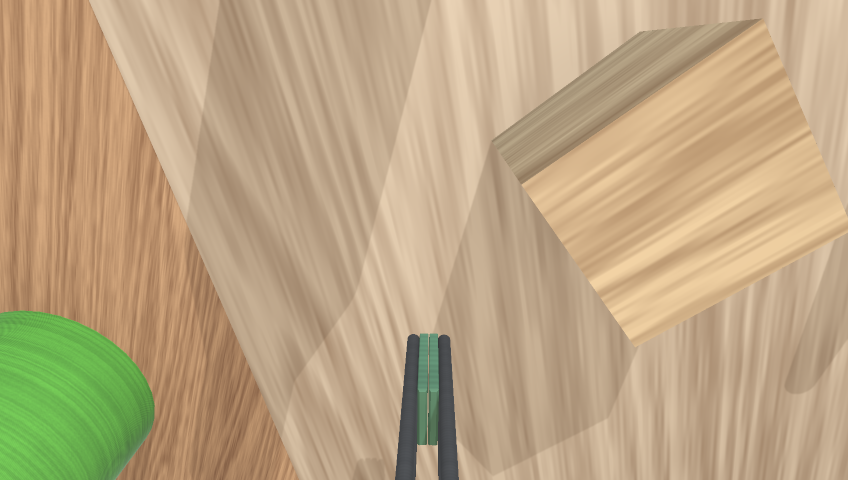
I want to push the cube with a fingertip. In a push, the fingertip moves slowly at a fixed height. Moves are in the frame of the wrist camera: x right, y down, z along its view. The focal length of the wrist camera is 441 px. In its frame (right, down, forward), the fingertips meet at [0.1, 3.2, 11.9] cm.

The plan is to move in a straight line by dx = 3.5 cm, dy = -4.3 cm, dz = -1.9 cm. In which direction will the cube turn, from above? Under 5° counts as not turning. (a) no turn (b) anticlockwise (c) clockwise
c

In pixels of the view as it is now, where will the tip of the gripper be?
[585, 192]

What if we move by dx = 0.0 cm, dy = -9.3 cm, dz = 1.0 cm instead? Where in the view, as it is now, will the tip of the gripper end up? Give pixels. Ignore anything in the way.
[428, 29]

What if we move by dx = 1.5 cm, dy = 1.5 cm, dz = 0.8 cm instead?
[480, 405]

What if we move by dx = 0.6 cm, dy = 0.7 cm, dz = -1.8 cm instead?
[453, 410]
